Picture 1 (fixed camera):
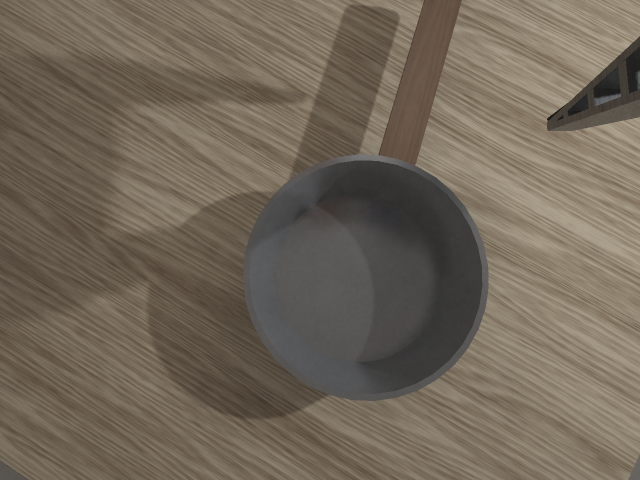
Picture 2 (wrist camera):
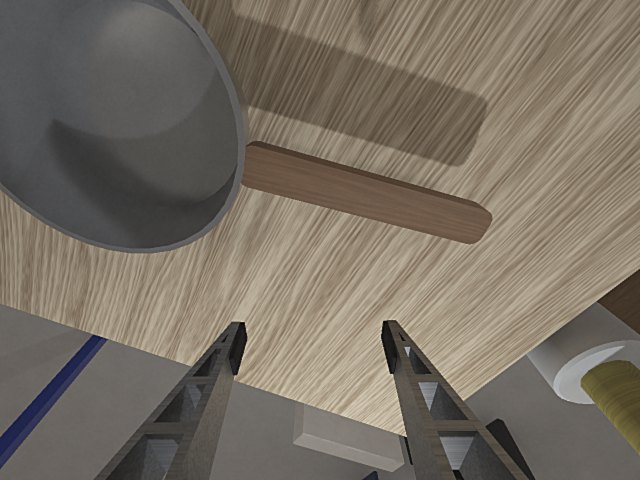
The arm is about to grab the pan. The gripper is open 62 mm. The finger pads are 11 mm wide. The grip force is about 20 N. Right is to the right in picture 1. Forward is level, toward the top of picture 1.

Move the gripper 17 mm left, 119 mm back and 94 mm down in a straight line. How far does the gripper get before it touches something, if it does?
About 82 mm
